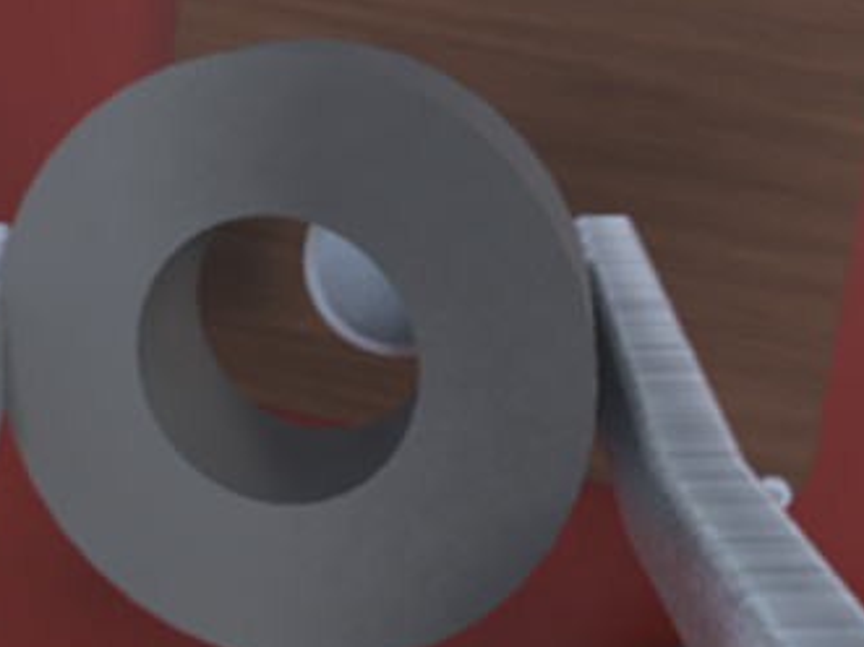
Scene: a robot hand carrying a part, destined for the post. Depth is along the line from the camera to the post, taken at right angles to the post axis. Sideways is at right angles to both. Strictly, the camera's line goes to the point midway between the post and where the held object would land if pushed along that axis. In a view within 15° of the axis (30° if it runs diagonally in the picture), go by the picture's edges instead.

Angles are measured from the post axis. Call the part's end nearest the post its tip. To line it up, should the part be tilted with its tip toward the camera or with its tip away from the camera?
Tilt it 3° with its tip away from the camera.
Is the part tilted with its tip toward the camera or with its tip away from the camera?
It's tilted 3° with its tip toward the camera.
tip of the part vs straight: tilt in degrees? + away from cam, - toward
-3°
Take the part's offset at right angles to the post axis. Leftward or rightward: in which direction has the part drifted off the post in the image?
Leftward
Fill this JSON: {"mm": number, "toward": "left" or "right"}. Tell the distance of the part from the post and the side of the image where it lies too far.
{"mm": 6, "toward": "left"}
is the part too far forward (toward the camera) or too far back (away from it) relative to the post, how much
too far back, 4 mm
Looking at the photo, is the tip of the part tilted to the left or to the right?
To the right.
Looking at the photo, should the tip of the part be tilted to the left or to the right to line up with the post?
To the left.
